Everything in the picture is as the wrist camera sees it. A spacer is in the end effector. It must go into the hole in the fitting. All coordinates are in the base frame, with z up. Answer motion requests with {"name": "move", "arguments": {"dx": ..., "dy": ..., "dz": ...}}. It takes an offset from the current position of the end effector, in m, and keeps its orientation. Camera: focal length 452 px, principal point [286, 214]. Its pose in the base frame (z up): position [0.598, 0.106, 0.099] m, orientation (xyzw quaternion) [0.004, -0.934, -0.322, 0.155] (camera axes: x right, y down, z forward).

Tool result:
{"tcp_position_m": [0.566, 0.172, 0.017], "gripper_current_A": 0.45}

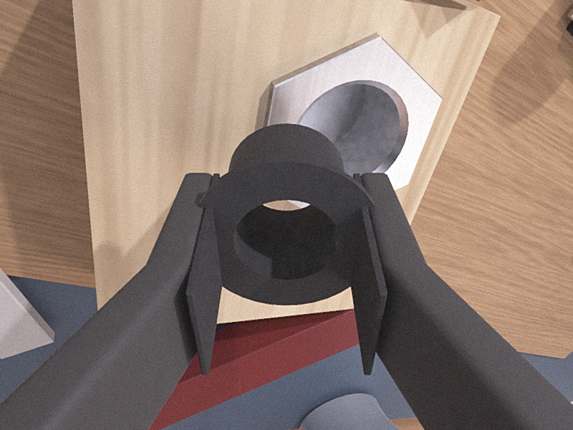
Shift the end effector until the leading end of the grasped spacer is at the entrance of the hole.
{"name": "move", "arguments": {"dx": -0.023, "dy": -0.002, "dz": -0.012}}
